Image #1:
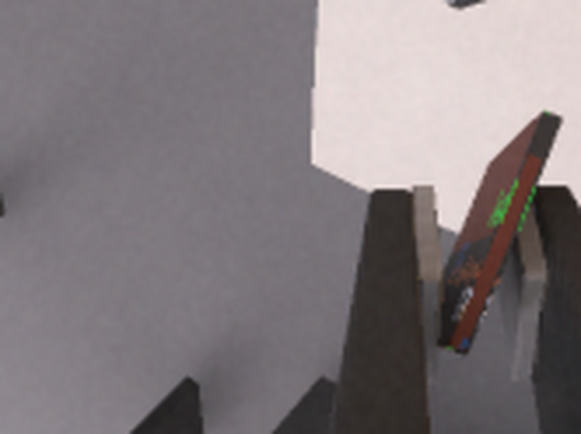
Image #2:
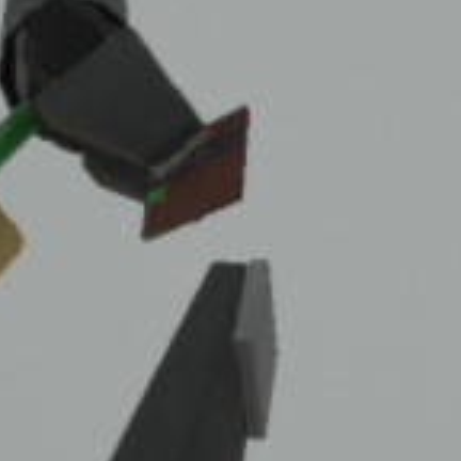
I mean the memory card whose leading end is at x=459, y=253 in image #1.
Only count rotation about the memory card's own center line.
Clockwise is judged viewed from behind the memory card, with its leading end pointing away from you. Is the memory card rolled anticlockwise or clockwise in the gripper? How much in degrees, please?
24 degrees clockwise
